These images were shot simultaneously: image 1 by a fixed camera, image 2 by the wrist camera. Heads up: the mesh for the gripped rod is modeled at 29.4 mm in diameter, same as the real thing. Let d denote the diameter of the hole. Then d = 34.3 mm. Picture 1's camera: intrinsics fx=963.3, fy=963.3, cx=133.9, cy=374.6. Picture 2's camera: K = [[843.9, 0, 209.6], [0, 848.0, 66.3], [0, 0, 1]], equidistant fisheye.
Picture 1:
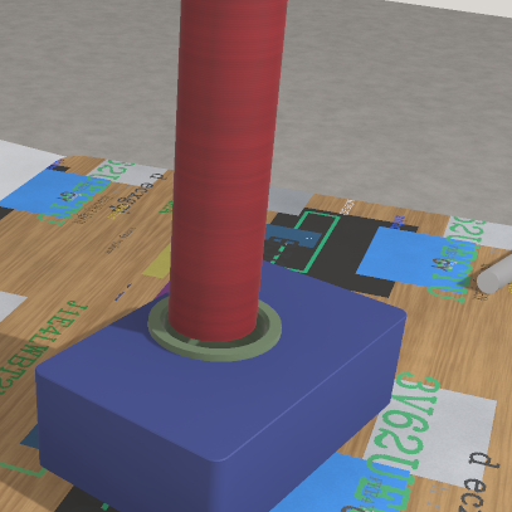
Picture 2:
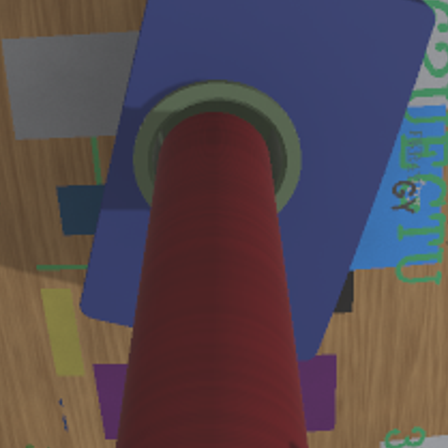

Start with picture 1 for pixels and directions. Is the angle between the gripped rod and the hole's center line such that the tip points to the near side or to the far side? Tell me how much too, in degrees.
0 degrees
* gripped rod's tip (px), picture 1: [212, 319]
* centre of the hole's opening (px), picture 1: [214, 320]
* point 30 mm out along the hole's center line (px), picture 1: [220, 237]
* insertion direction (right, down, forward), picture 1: [-0.01, 0.84, 0.54]
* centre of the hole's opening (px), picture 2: [217, 163]
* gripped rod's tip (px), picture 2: [214, 164]
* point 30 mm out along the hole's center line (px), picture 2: [217, 217]
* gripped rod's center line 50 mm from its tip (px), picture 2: [213, 264]
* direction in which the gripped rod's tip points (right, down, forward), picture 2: [0.01, -0.31, 0.95]
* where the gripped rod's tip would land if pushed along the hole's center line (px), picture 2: [214, 163]
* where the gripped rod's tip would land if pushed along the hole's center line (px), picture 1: [212, 319]
